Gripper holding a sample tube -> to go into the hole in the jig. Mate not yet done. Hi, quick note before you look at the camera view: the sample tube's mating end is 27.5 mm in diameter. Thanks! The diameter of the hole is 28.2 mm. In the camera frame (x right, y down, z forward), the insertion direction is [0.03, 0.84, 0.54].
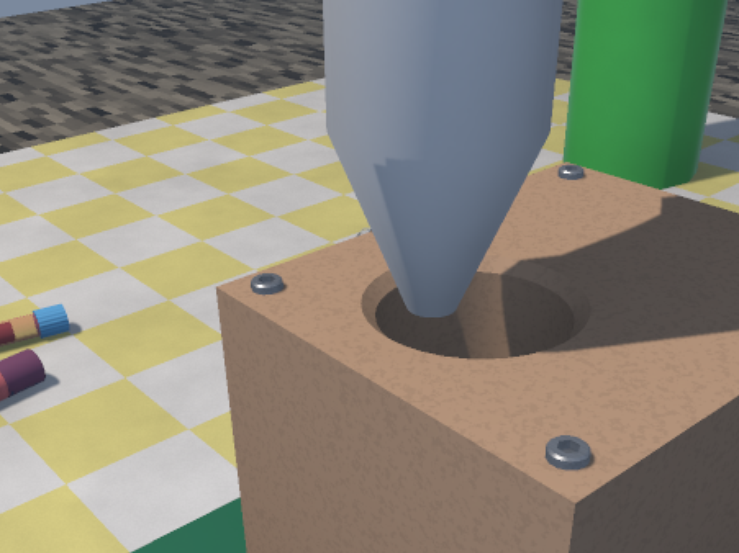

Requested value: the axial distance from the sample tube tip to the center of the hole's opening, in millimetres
1.3 mm

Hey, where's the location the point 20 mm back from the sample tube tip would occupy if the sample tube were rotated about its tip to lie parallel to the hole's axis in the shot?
(434, 165)

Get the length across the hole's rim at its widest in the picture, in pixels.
201 px

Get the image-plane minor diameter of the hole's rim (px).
91 px

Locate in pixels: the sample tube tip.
(431, 306)

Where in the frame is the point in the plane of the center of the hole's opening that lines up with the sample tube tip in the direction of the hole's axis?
(431, 314)

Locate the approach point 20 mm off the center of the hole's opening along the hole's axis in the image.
(481, 164)

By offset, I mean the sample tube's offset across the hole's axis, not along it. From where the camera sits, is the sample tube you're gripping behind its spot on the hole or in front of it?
In front

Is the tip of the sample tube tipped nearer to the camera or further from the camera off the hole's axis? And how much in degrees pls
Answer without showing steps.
nearer, 1°

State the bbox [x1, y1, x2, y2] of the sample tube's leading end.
[406, 295, 456, 317]

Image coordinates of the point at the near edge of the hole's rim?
(474, 351)

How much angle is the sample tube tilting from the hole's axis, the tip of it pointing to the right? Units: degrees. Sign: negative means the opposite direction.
0

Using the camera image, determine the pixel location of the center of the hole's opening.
(474, 301)
